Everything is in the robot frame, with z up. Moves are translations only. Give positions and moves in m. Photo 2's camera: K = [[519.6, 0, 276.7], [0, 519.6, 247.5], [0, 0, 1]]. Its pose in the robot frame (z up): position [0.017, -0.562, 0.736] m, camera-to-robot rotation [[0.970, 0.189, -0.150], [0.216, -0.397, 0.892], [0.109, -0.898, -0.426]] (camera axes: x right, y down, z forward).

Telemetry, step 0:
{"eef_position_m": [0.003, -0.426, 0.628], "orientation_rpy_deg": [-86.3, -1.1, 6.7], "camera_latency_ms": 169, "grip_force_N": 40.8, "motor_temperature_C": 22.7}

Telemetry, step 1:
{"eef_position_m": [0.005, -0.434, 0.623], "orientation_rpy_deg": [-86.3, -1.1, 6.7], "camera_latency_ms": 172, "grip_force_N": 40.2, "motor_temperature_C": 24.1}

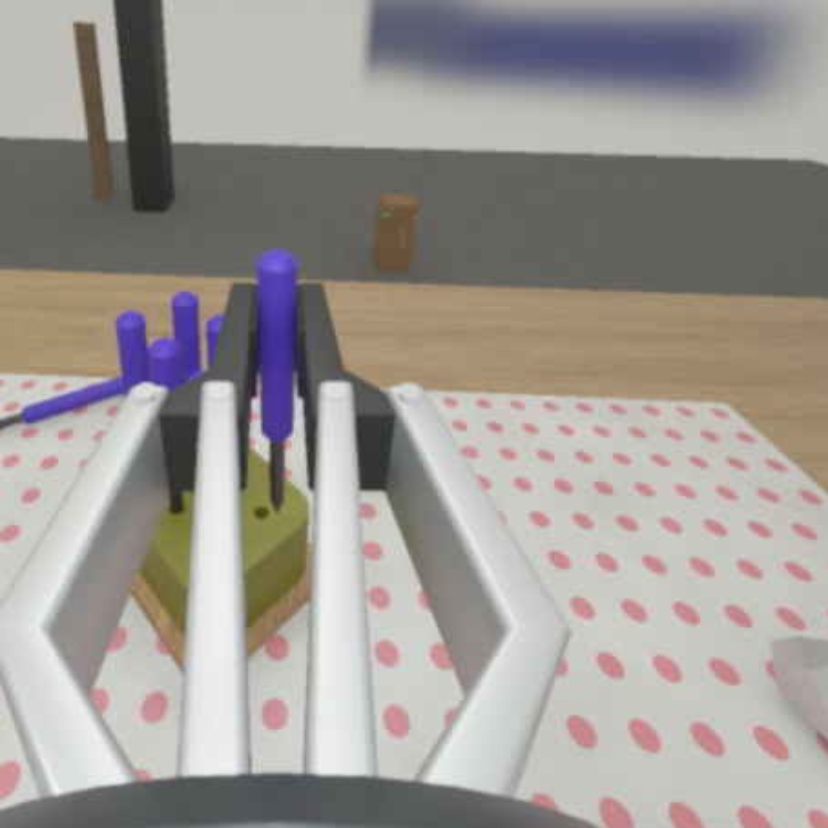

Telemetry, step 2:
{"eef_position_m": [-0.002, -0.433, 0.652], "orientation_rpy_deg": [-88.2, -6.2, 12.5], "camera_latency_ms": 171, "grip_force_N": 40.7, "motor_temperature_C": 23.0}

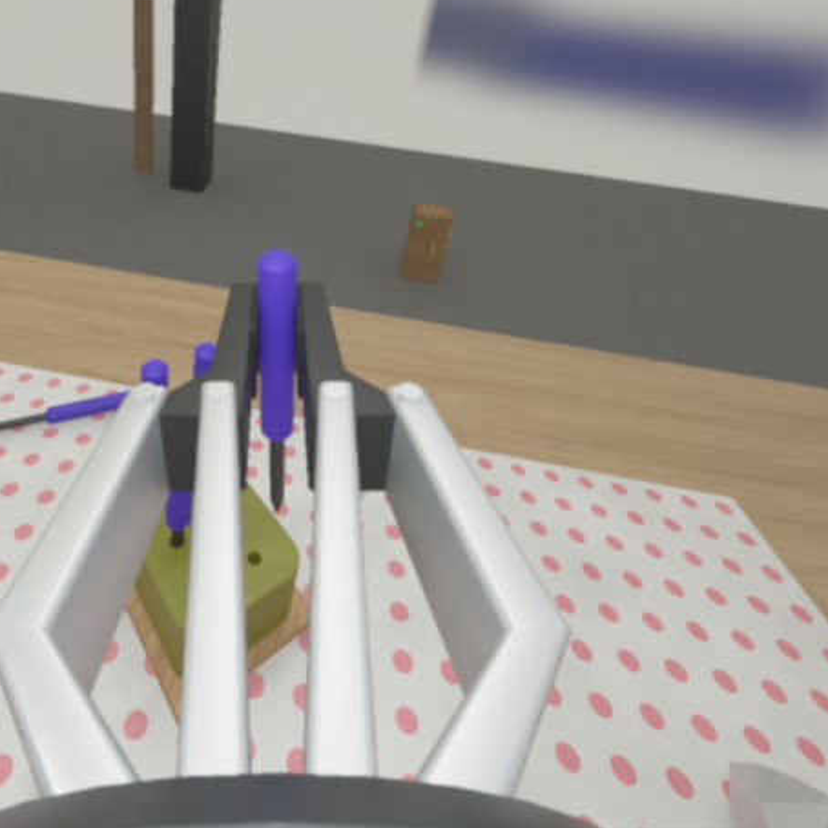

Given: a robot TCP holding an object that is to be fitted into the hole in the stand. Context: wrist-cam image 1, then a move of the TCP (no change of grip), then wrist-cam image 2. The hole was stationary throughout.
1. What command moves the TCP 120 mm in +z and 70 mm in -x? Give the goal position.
[-0.072, -0.433, 0.772]
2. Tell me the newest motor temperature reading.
23.0 C
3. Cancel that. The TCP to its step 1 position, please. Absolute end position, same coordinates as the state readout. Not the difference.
[0.005, -0.434, 0.623]
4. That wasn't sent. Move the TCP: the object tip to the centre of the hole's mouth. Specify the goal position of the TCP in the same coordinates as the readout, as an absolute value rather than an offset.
[-0.009, -0.421, 0.607]
